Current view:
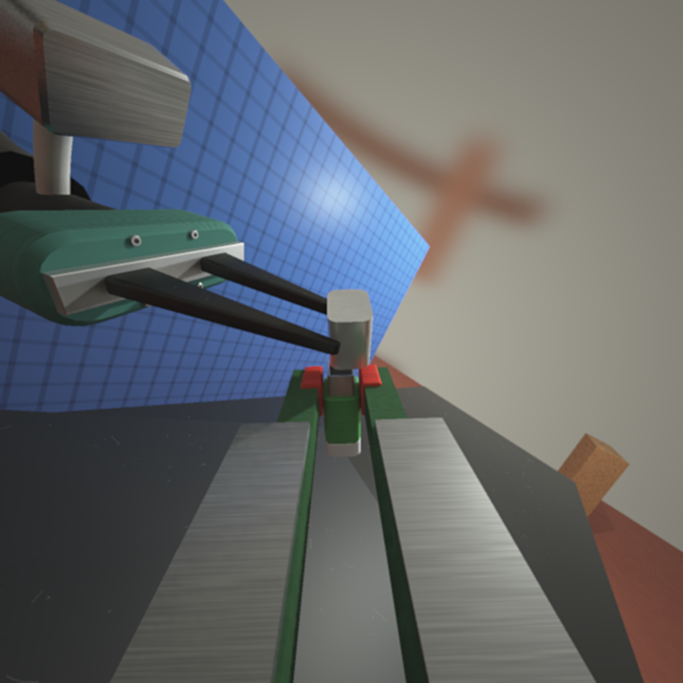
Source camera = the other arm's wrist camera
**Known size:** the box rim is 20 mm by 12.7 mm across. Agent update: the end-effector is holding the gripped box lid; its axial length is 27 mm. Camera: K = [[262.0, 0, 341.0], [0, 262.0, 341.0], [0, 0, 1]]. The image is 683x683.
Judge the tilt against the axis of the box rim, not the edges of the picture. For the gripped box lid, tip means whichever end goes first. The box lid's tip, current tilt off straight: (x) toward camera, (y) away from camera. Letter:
y
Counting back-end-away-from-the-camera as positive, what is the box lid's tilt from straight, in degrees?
-20 degrees
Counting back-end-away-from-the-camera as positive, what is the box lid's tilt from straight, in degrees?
-20 degrees
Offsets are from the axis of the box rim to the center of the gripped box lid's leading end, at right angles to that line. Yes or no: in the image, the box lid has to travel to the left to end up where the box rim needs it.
Yes
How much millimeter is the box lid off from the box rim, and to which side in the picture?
4.1 mm to the right
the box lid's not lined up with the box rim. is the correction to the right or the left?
to the left
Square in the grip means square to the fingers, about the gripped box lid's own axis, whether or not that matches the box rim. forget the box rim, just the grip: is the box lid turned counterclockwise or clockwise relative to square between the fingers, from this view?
counterclockwise
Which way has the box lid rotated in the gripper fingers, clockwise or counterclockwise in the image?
Counterclockwise
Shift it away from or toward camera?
Toward
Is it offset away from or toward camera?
Away
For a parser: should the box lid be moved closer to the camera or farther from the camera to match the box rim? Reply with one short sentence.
It should be moved closer to the camera.
